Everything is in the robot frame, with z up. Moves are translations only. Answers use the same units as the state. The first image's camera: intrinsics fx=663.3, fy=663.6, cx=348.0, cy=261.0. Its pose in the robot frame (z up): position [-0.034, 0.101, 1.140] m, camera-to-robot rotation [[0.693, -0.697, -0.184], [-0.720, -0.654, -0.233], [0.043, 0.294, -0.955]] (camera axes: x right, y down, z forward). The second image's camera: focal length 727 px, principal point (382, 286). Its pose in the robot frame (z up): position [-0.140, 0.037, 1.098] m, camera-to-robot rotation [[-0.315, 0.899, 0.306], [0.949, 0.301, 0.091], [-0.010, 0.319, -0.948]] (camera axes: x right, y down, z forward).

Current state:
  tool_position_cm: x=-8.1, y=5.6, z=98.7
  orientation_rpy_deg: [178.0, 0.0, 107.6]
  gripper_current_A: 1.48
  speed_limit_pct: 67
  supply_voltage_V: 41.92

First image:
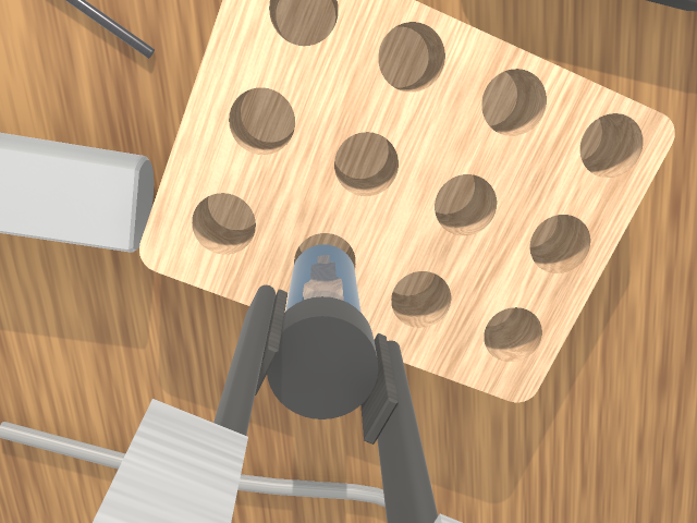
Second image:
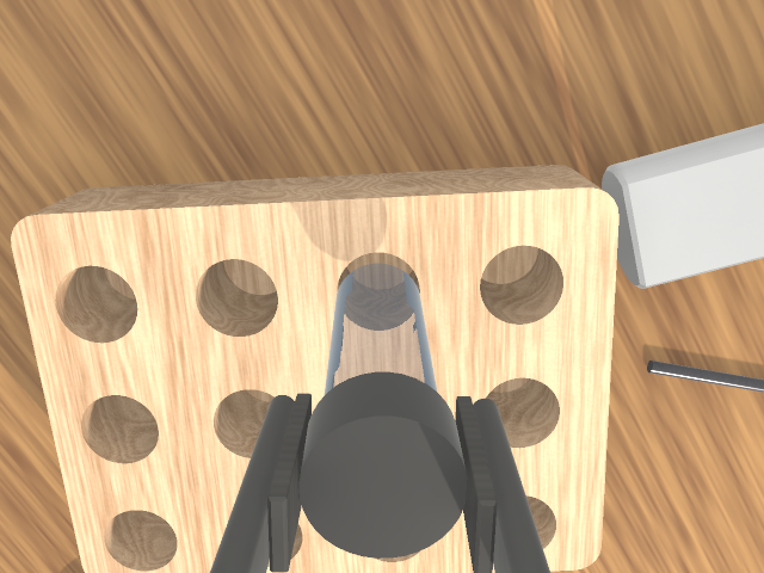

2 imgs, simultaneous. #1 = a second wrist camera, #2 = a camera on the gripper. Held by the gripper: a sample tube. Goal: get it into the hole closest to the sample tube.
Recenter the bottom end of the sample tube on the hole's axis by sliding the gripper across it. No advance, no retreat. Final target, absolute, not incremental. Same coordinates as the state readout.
x=-8.0, y=5.6, z=98.7

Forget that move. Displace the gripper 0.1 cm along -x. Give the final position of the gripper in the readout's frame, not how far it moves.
x=-8.2, y=5.6, z=98.7
